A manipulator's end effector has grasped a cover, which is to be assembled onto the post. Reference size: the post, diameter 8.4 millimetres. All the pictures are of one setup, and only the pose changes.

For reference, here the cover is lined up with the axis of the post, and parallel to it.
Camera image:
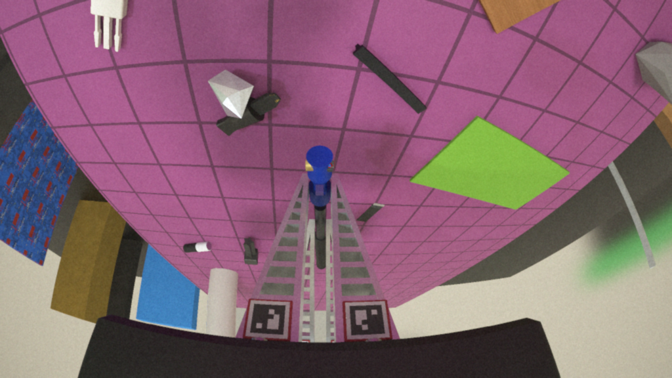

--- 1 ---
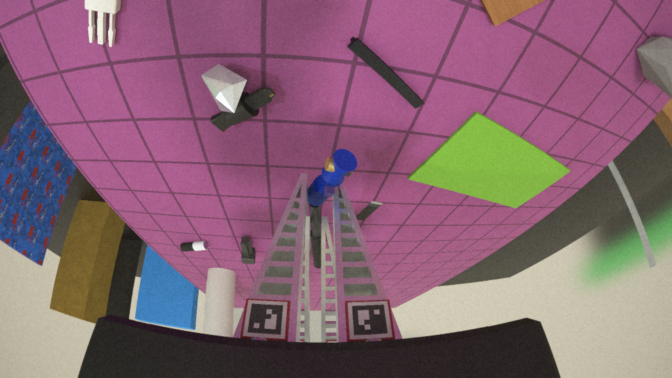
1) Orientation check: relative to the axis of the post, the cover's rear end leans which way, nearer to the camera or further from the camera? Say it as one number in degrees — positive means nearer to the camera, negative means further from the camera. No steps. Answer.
2
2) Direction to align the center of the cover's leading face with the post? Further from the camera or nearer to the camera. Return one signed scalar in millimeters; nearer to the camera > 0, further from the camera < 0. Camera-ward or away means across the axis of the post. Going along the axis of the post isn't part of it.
0.0
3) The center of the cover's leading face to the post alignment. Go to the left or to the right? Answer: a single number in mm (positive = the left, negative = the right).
0.1
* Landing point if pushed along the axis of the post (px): (315, 201)
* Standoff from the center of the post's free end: 7.2 mm
